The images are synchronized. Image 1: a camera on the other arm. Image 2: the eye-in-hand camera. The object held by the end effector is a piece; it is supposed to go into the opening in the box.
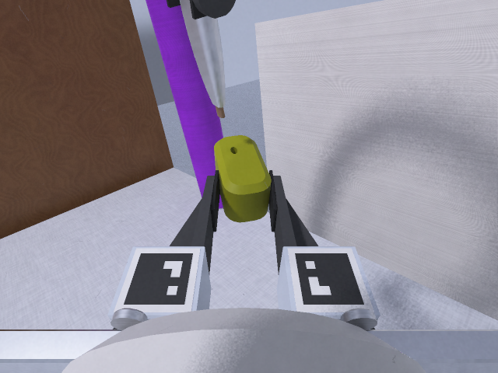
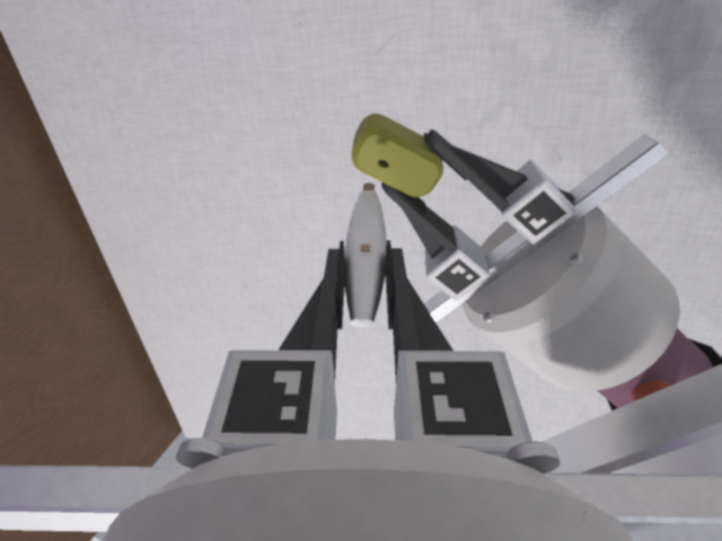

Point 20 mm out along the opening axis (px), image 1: (233, 97)

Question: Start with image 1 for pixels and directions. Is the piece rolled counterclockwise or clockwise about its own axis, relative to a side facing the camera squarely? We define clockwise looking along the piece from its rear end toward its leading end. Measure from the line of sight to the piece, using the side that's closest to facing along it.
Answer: Counterclockwise
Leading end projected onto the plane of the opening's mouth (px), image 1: (222, 146)

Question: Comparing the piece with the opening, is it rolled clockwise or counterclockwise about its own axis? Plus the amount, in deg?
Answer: Counterclockwise, 27°
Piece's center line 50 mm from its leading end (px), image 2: (362, 320)
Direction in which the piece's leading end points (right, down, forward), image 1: [0.12, 0.63, 0.77]

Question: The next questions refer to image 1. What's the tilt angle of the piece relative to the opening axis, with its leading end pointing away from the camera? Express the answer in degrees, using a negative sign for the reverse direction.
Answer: 5
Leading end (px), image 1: (221, 115)
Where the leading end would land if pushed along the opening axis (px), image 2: (369, 168)

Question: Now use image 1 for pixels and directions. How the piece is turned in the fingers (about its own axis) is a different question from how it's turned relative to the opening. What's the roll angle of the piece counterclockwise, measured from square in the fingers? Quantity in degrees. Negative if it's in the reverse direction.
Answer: 0

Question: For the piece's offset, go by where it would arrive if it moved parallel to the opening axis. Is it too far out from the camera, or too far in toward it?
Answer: Too far out from the camera, 2.5 mm.

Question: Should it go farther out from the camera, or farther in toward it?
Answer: Farther in toward the camera, 2.5 mm.

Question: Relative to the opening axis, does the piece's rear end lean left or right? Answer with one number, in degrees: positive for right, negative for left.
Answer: -8

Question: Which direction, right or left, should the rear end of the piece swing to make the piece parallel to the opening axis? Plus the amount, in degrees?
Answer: Right, 8°
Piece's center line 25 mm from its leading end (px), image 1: (203, 34)
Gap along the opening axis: 12.3 mm
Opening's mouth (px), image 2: (383, 163)
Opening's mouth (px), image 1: (234, 150)
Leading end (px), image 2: (369, 185)

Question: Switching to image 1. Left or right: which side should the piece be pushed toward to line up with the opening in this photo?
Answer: right

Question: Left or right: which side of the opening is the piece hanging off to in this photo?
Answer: left

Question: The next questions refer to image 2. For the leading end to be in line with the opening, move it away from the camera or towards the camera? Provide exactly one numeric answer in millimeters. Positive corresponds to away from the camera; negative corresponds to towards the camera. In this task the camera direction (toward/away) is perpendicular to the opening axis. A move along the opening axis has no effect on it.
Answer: -1.7

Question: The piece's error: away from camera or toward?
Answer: Away from the camera.
